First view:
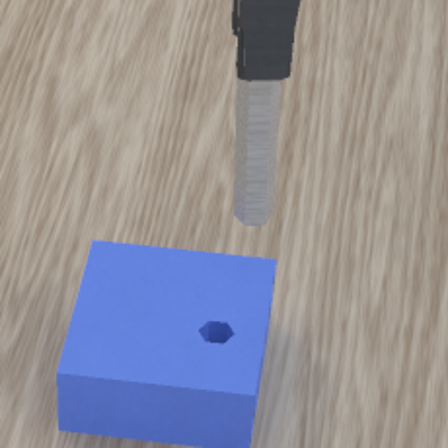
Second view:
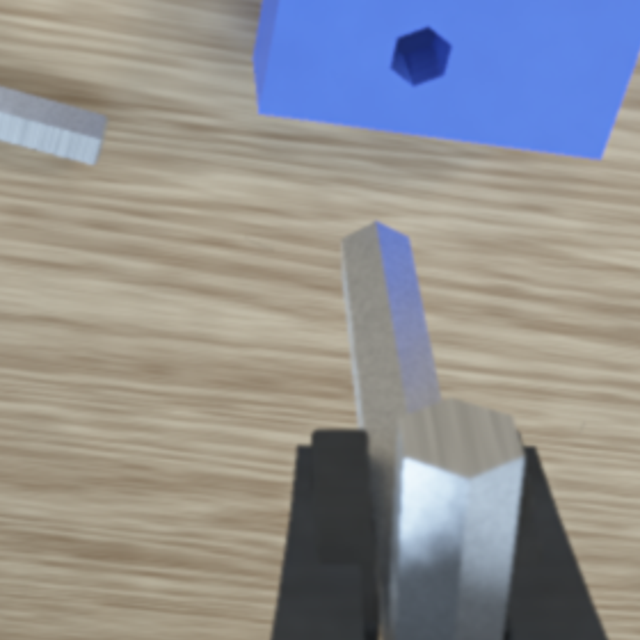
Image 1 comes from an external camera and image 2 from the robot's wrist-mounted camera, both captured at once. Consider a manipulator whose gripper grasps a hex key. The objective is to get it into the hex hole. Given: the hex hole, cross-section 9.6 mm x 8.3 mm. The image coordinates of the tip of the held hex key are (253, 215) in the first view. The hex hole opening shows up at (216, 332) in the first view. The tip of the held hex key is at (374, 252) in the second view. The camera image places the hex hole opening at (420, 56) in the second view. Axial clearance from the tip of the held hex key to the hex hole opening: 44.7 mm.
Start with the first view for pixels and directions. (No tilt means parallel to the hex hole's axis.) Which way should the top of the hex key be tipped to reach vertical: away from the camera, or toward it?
away
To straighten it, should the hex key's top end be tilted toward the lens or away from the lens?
Away from the lens, 3 degrees.
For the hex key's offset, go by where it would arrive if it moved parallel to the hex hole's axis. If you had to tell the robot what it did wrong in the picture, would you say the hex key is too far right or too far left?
I'd say it's too far right.
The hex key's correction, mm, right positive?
-6.7 mm
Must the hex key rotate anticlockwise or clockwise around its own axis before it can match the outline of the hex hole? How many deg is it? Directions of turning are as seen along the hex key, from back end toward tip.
clockwise, 11 degrees
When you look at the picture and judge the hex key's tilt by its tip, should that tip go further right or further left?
The tip should go further left.
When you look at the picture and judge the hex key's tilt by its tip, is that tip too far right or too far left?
The tip is too far right.
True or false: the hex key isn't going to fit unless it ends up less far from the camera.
False
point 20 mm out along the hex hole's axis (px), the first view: (221, 269)
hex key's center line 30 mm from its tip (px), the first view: (257, 102)
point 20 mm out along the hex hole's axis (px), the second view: (442, 118)
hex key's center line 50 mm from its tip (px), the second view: (416, 522)
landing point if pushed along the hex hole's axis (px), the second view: (339, 92)
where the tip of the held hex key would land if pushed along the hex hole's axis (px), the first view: (239, 363)
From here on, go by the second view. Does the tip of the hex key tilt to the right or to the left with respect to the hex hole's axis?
right
